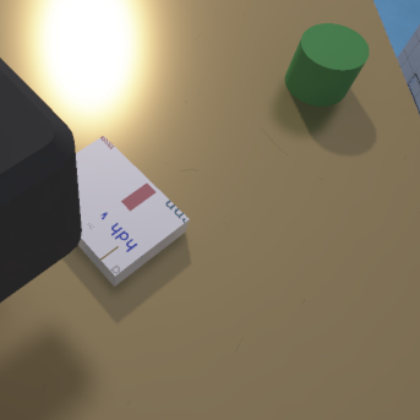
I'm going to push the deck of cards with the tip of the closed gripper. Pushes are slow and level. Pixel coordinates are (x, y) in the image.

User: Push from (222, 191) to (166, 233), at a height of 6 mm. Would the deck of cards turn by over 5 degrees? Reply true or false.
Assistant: true

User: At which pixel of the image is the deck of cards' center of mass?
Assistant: (108, 206)

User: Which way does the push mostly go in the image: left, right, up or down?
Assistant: left
